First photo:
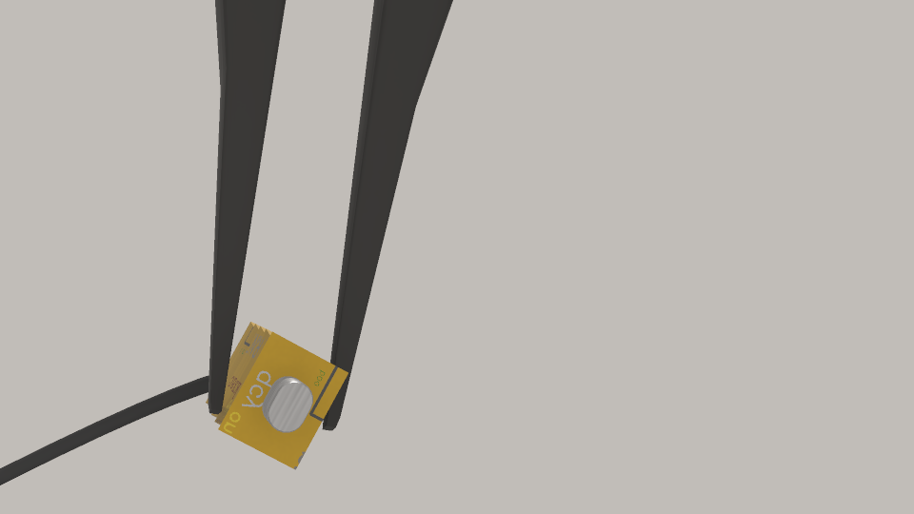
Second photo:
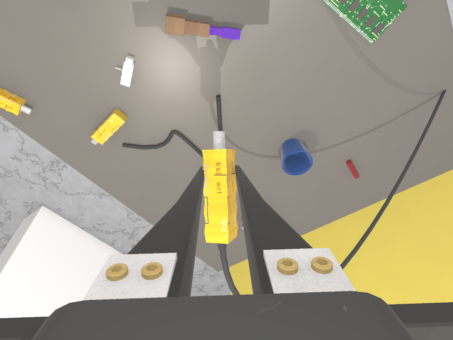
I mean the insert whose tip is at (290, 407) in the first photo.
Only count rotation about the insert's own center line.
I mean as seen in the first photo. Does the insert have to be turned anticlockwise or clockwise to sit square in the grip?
anticlockwise
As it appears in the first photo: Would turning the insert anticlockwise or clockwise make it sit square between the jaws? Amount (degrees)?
anticlockwise, 19°
